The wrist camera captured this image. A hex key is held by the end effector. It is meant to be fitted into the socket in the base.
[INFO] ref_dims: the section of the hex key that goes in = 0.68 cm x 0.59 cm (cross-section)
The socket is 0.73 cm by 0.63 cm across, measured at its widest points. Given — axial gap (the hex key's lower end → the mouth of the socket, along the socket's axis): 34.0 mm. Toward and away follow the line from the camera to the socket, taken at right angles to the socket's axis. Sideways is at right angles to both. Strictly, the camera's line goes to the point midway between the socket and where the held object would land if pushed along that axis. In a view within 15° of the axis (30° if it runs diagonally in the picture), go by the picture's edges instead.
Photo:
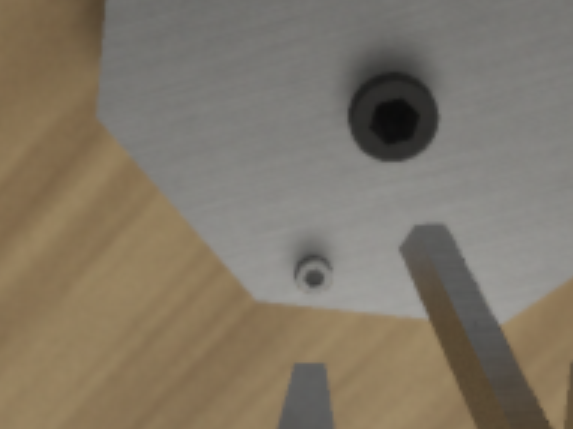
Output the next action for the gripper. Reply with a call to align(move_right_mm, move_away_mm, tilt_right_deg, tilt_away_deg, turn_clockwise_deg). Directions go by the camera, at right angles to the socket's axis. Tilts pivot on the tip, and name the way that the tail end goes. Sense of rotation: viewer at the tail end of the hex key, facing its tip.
align(1.2, -3.1, -4, -7, -15)
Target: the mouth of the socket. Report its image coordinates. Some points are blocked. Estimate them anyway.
[394, 121]
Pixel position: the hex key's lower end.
[427, 245]
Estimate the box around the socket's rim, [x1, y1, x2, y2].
[369, 98, 419, 144]
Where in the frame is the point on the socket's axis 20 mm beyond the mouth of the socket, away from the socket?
[413, 173]
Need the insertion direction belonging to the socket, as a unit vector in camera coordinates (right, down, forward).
[-0.01, -0.37, 0.93]
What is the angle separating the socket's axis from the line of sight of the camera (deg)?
20 degrees
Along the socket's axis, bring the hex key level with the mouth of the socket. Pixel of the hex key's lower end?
[393, 144]
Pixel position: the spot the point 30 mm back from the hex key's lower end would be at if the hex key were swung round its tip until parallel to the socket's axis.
[472, 379]
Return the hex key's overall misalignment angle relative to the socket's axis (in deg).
8 degrees
